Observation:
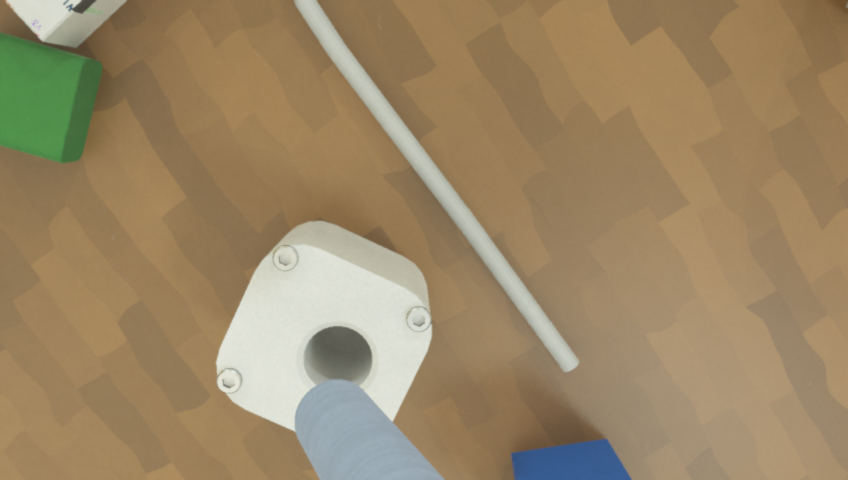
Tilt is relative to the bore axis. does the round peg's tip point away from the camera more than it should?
yes

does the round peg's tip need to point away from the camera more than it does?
no

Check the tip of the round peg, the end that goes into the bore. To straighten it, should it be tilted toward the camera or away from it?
Toward the camera

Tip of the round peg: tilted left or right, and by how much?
Left by 16.5°

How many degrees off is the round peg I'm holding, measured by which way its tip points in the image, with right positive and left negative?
-16.5°

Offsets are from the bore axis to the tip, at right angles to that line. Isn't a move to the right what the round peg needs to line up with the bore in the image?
No

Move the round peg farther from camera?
Yes

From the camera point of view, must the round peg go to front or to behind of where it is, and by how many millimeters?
To behind, 4 mm

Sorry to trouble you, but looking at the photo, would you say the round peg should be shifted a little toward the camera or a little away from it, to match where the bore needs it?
away
